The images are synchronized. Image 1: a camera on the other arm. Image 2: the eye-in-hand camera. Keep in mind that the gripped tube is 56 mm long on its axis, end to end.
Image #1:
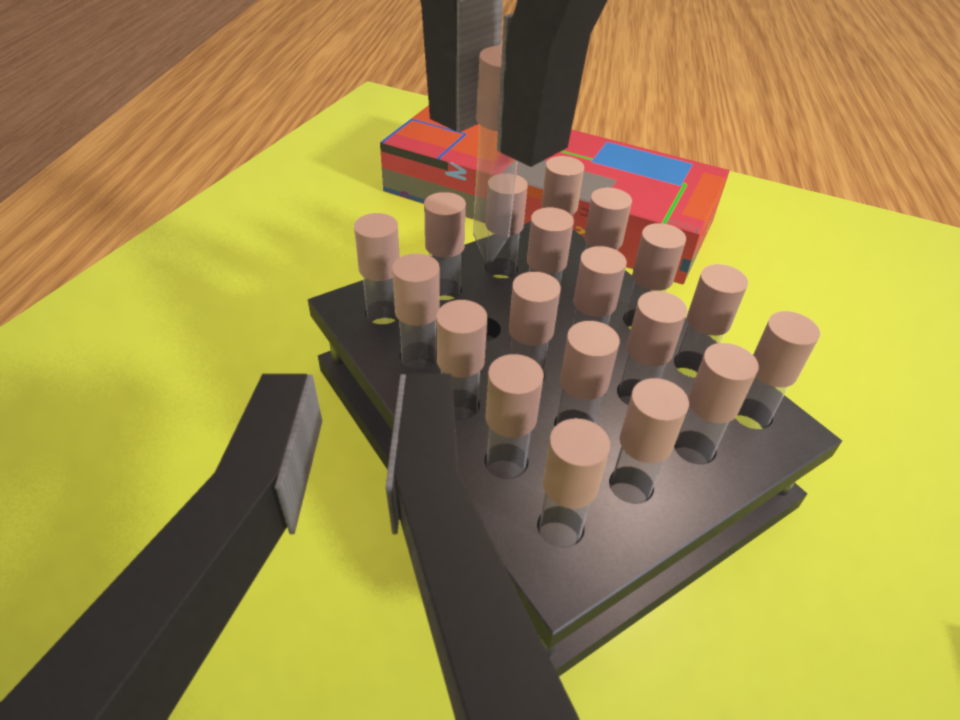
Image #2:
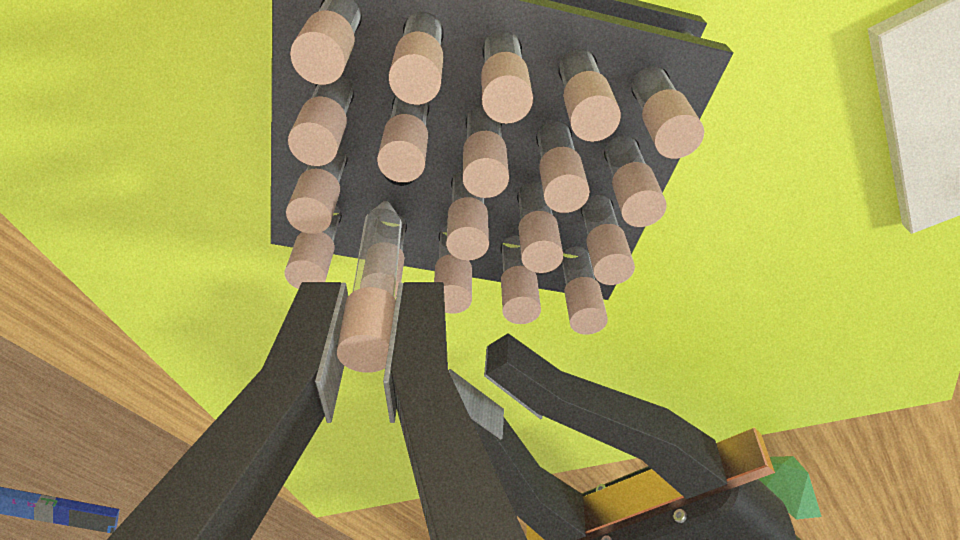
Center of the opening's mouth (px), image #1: (482, 328)
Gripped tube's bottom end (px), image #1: (488, 259)
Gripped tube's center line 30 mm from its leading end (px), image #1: (497, 162)
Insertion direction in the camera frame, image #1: [-0.04, 0.71, 0.70]
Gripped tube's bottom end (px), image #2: (385, 204)
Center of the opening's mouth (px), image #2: (400, 171)
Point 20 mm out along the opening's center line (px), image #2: (393, 207)
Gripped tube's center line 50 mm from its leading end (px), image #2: (368, 334)
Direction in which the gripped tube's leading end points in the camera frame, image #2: [-0.04, -0.65, 0.76]
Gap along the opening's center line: 23.0 mm
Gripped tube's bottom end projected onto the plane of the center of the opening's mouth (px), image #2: (393, 163)
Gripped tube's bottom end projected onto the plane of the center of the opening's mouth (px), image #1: (485, 321)
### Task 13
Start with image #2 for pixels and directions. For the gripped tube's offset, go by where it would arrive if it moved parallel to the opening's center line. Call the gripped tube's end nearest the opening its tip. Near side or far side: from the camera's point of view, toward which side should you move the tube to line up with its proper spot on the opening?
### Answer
Far side
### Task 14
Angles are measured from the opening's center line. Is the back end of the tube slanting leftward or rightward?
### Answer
It slants rightward.
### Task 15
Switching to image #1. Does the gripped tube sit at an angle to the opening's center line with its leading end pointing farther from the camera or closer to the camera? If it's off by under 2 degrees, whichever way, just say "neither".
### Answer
neither
